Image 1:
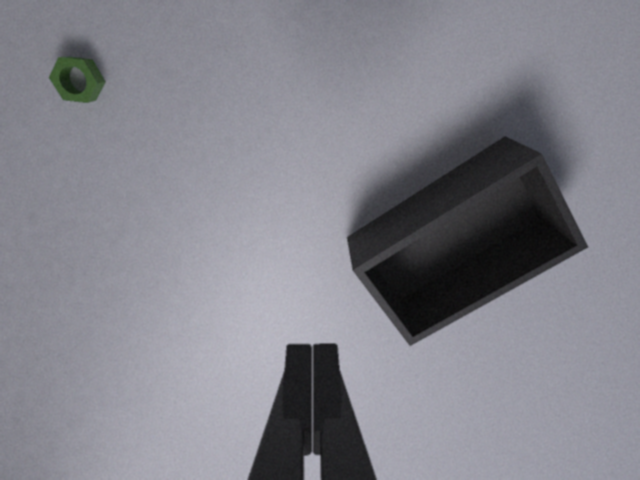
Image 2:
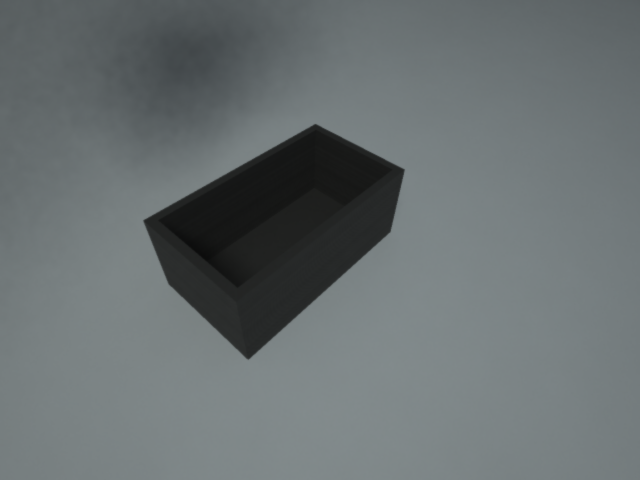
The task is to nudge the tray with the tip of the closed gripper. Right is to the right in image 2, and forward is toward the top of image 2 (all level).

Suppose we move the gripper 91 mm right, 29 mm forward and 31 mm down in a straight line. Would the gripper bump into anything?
No
